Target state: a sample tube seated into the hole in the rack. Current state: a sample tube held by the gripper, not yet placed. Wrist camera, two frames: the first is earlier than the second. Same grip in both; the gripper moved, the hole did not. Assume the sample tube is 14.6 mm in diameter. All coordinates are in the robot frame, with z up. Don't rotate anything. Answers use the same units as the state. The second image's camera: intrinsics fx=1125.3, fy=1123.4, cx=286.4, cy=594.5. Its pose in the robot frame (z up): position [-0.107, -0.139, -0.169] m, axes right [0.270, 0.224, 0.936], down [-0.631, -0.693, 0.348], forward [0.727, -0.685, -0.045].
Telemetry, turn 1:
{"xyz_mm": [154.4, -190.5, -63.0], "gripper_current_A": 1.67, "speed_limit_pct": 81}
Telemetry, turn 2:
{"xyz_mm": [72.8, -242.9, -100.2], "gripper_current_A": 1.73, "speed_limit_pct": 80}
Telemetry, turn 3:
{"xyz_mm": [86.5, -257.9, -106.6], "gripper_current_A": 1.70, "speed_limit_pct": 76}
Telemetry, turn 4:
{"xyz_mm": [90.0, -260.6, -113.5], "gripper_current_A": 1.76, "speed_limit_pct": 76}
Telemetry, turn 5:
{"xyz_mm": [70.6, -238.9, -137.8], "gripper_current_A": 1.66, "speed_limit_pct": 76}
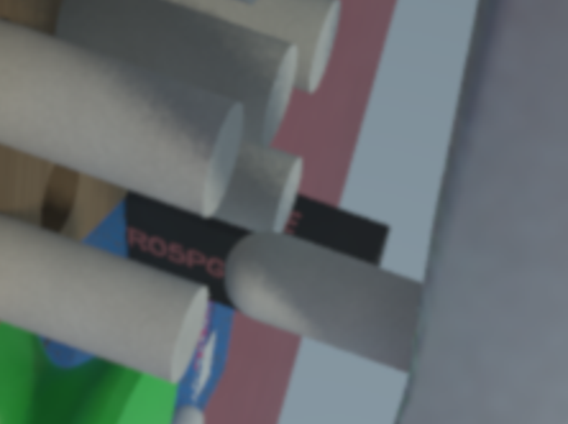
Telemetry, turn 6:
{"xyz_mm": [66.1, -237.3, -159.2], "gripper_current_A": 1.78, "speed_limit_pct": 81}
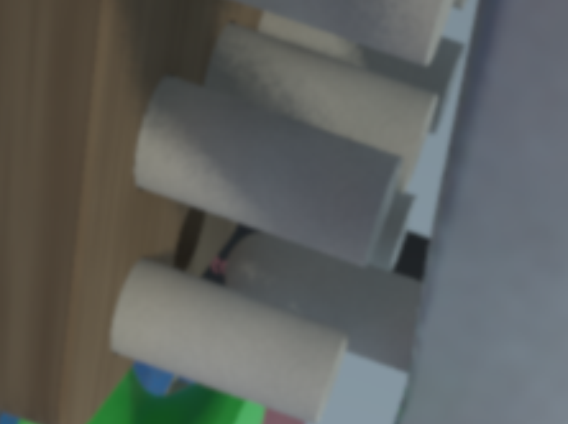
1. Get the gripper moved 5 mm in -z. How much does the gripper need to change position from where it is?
[0.0, 0.0, -5.0]
